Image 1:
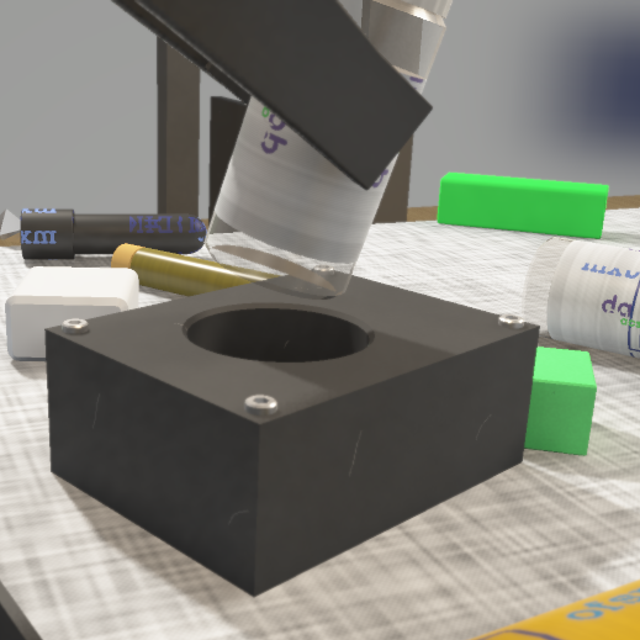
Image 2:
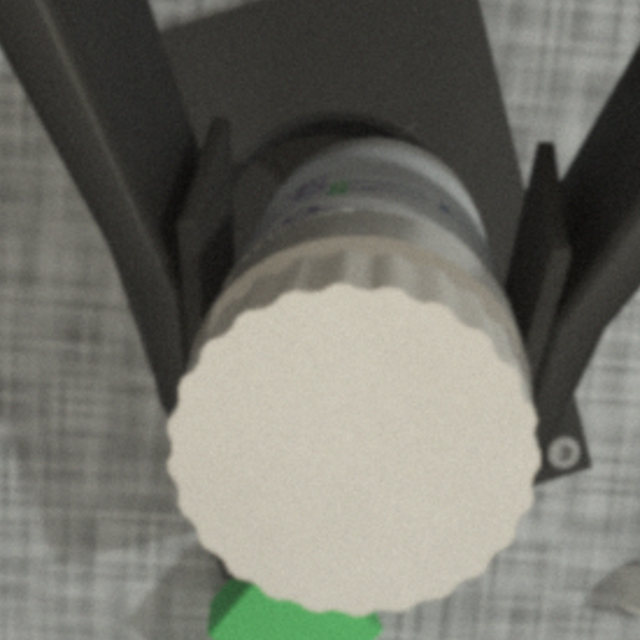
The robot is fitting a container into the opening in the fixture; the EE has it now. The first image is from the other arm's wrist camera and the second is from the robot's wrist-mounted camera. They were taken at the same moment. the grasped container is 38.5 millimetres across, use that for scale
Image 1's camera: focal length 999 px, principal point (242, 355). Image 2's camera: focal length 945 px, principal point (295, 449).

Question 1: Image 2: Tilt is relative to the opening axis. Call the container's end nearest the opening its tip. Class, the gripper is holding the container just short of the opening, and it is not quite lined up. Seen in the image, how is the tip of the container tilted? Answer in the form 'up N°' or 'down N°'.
up 14.5°

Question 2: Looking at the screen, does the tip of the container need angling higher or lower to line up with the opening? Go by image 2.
Lower

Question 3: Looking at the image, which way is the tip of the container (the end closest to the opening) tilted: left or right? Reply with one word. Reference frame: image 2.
right

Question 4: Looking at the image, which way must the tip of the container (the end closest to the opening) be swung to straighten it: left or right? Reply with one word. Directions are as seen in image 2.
left

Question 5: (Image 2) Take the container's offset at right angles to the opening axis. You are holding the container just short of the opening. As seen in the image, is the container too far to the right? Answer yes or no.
Yes
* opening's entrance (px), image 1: (278, 329)
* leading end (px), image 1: (273, 271)
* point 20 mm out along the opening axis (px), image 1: (281, 254)
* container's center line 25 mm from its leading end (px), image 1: (305, 179)
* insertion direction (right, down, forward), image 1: [-0.03, 0.94, 0.33]
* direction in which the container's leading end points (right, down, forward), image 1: [-0.31, 0.89, 0.34]
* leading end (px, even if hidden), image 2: (370, 249)
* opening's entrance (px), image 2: (336, 247)
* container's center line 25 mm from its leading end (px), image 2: (366, 290)
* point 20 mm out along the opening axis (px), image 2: (347, 246)
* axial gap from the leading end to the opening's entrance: 14.4 mm
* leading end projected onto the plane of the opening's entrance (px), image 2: (360, 249)
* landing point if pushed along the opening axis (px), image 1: (271, 324)
